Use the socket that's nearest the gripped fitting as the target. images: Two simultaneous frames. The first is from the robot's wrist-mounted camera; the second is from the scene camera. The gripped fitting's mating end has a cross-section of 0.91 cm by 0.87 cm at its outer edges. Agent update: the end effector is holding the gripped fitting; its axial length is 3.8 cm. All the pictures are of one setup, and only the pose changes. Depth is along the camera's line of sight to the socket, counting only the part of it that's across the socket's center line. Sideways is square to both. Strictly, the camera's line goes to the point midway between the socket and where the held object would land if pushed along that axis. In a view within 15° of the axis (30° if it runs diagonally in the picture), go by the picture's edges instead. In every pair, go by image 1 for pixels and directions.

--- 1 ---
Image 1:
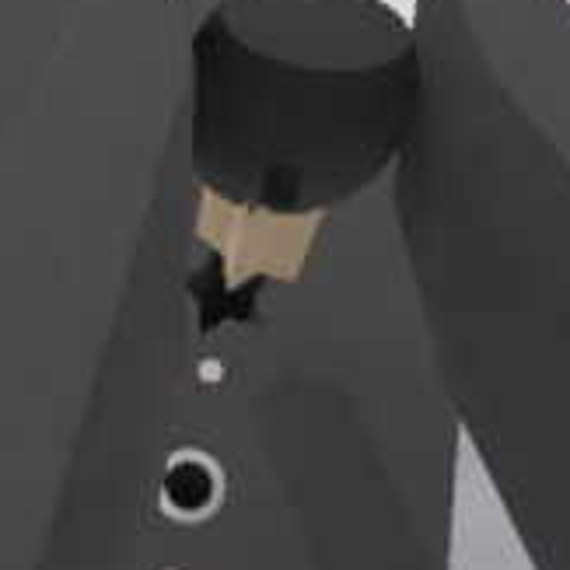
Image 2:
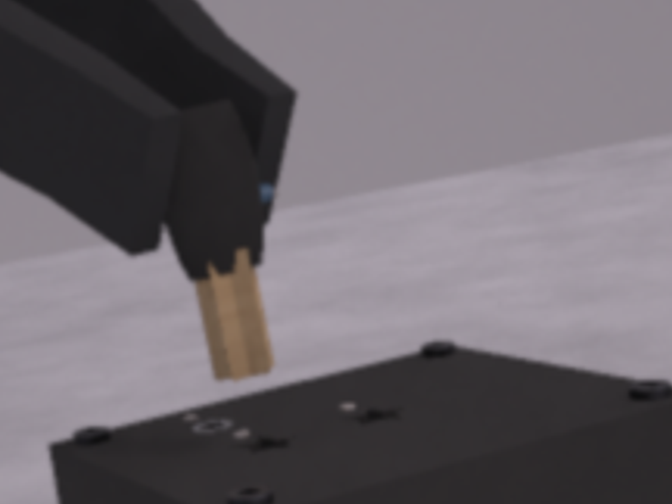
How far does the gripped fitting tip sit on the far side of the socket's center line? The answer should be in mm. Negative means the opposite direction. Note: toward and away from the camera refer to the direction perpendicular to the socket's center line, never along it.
-0.1
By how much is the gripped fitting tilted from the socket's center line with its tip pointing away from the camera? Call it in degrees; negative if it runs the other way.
5
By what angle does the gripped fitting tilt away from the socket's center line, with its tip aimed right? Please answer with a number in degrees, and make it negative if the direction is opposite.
-2
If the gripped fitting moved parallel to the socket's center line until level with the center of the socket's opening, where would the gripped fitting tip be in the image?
x=242, y=293

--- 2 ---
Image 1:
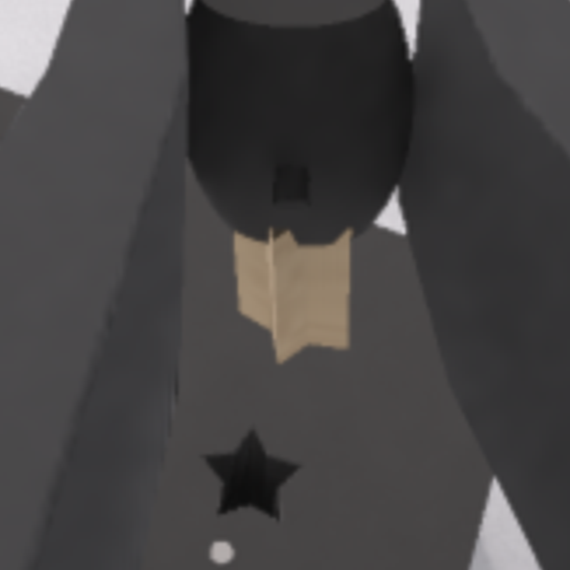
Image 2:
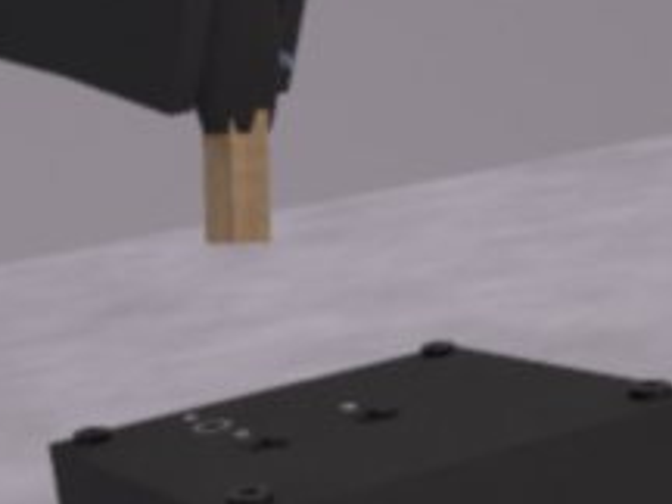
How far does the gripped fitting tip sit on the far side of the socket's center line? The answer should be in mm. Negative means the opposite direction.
2.0
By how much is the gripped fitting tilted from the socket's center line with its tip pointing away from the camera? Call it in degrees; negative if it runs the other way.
-1
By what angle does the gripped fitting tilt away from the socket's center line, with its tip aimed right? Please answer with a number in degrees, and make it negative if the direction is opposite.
7
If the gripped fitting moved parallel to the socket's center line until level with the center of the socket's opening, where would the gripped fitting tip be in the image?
x=266, y=460

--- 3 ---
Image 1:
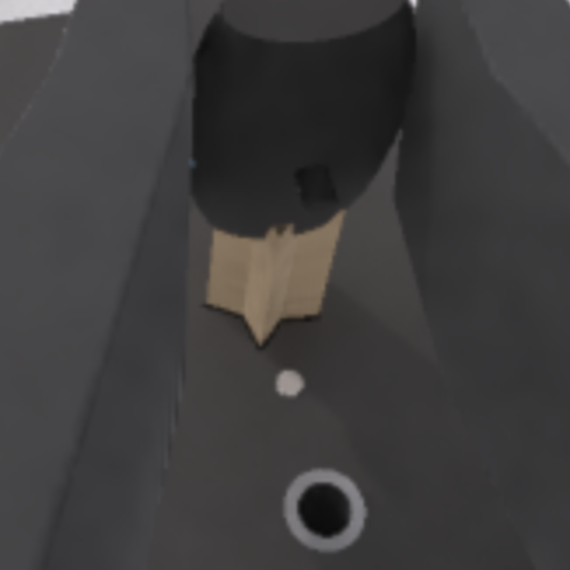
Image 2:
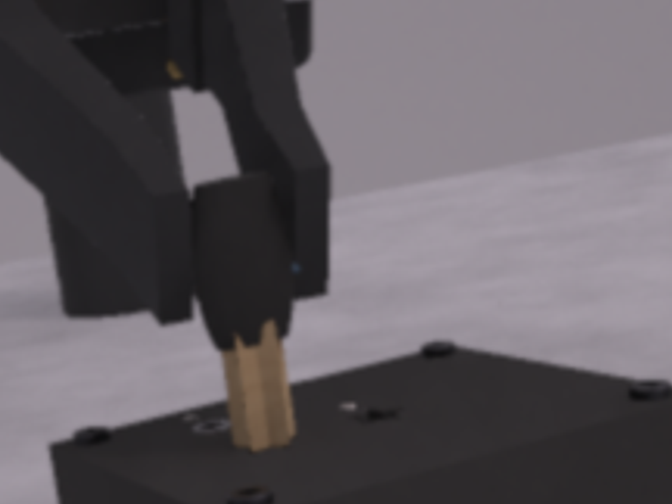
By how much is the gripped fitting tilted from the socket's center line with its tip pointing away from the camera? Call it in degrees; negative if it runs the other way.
0
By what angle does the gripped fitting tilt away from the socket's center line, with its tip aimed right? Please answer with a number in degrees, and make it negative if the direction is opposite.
0
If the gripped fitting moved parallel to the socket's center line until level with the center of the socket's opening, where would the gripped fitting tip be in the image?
x=263, y=294

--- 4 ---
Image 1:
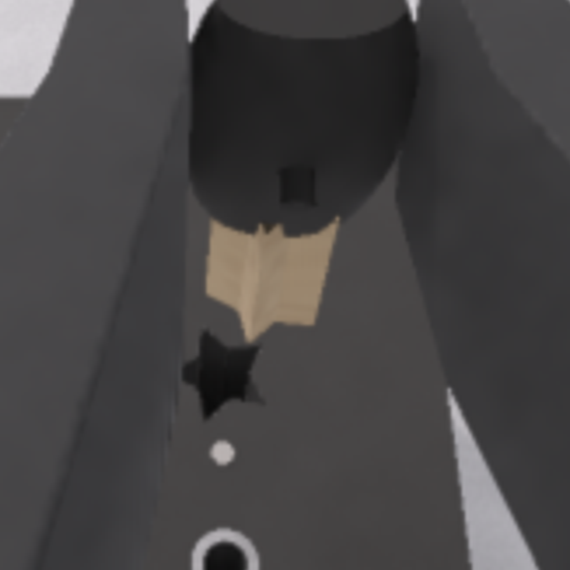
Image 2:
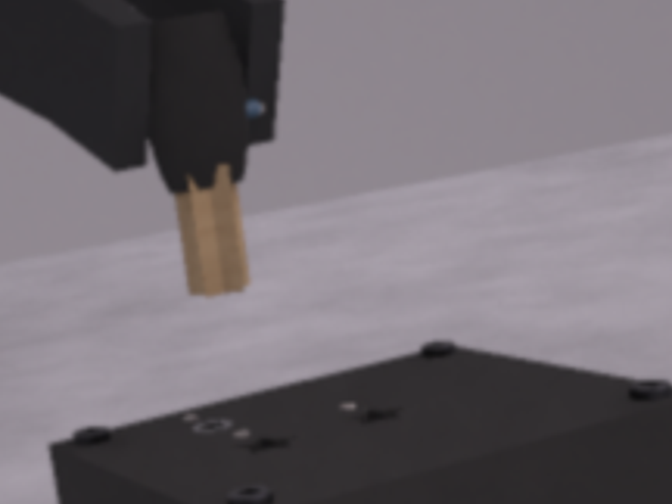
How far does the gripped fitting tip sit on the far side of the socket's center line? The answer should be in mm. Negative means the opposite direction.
-2.7
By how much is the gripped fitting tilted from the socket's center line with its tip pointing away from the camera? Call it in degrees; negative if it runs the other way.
0
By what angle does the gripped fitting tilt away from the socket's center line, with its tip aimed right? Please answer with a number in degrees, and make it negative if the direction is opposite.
0
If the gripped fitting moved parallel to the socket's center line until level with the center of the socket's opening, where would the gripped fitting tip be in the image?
x=245, y=404

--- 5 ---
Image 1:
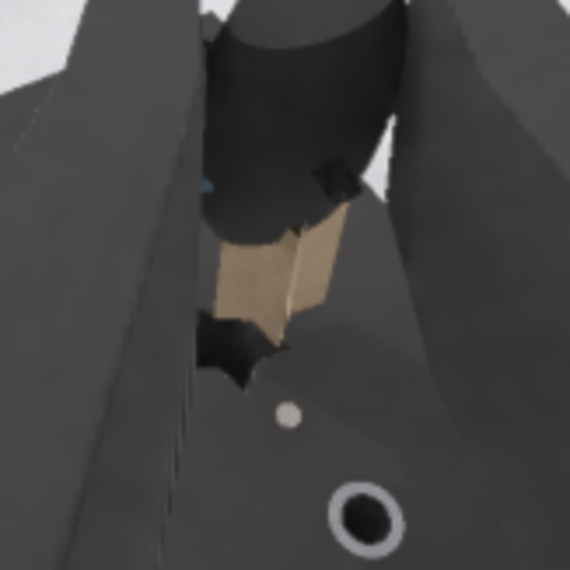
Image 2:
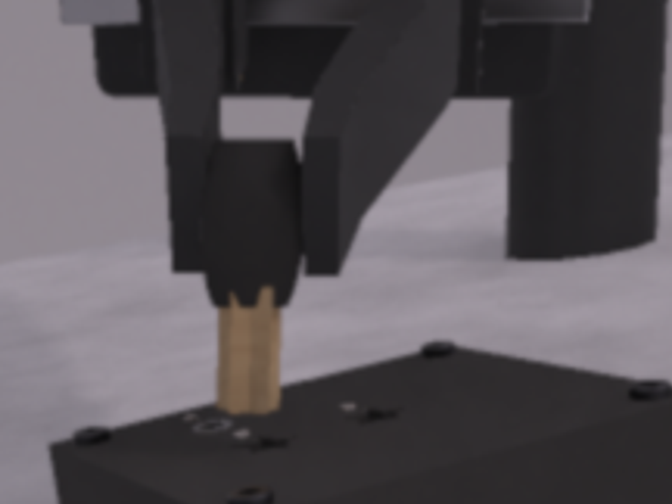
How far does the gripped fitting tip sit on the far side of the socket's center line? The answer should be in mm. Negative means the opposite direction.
1.8
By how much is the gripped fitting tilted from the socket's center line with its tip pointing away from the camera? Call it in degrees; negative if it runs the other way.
9
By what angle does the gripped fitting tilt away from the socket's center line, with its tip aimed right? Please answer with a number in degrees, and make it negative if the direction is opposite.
6
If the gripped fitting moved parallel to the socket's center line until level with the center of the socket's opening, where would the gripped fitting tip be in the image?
x=250, y=330
